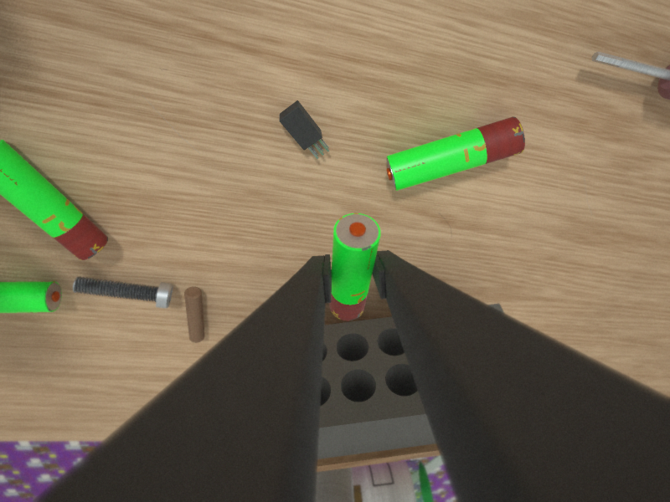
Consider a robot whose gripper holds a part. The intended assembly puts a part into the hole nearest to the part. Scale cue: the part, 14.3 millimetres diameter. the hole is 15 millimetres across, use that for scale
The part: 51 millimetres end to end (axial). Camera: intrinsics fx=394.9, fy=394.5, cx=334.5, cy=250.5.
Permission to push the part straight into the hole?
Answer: No. Swing the part's rear end 6 deg left and 13 deg away from the camera, pivoting on its leading end. Move the part 0.9 mm right and 0.5 mm away from the camera. Then slide it straight in.
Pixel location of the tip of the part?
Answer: (347, 304)
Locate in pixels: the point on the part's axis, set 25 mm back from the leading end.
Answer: (351, 273)
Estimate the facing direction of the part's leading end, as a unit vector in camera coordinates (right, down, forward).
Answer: [-0.04, 0.56, 0.83]
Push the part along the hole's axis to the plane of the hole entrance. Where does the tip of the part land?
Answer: (350, 347)
